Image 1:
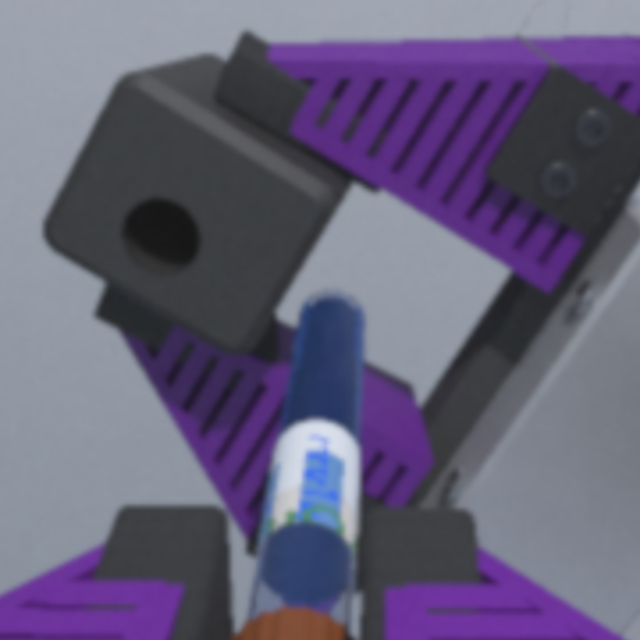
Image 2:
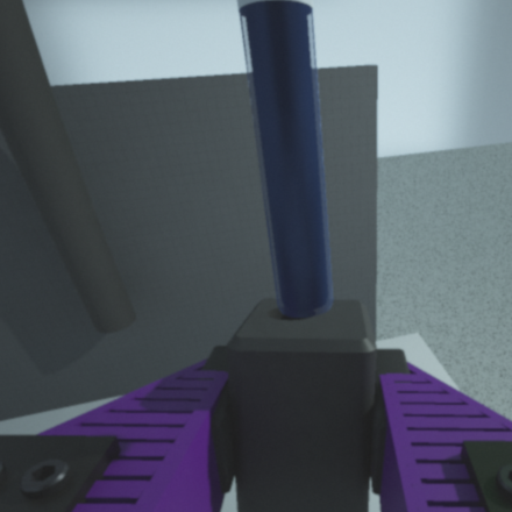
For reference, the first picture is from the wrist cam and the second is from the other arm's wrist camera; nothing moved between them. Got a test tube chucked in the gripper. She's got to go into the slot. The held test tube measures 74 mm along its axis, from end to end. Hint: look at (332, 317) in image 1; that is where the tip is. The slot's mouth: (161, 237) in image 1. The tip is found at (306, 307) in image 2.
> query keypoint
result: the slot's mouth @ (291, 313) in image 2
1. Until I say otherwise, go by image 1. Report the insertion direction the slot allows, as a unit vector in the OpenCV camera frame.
[0.05, -0.32, 0.95]
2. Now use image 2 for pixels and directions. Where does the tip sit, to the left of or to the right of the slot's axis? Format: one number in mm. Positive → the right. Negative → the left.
2.6
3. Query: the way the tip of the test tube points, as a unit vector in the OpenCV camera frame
[0.05, 0.91, 0.41]
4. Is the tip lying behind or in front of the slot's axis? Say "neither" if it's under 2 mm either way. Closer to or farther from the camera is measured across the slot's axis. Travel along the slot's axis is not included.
In front
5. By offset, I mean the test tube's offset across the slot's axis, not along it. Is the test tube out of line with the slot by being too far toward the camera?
Yes
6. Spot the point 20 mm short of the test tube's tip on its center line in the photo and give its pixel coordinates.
(291, 165)
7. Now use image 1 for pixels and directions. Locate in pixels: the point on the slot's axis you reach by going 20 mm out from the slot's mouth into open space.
(118, 271)
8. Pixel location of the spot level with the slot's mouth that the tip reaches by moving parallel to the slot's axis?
(339, 302)
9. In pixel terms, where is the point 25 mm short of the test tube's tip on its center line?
(322, 407)
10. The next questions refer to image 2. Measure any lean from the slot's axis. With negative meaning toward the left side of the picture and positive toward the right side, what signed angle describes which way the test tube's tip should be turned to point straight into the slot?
-5°
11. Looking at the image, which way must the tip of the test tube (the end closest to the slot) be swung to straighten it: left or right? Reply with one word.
left
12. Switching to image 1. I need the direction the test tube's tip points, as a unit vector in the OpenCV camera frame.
[-0.02, -0.44, 0.90]
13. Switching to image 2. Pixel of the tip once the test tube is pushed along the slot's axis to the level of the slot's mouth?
(306, 356)
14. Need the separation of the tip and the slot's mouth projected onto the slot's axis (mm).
7.8
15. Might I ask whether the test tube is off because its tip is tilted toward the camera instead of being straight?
No
